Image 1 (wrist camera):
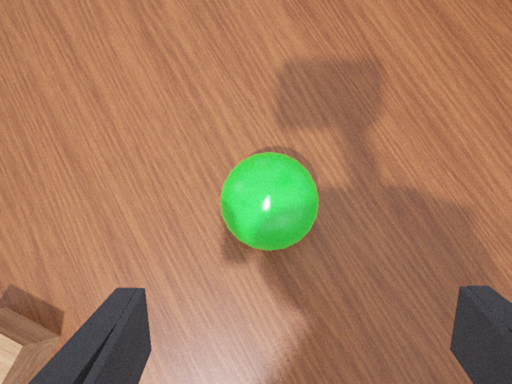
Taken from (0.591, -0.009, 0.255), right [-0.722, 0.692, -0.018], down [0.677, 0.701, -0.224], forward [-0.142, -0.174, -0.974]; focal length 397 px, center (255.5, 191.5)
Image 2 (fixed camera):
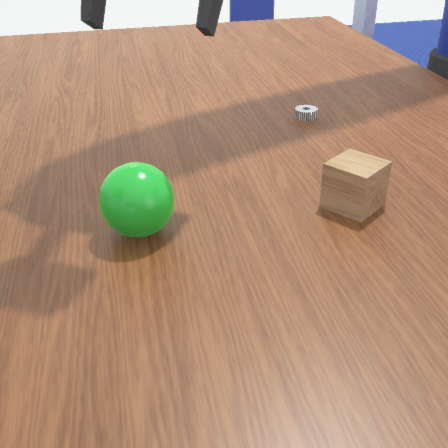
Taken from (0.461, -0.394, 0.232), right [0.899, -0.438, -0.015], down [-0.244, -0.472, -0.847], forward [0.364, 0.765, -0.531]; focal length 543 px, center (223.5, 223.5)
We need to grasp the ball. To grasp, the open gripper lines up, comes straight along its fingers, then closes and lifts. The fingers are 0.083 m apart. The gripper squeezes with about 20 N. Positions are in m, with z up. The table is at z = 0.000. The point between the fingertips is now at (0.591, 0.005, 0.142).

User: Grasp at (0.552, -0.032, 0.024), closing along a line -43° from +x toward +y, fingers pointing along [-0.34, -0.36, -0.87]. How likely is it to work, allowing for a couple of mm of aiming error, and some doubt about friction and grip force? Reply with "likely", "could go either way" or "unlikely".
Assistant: likely
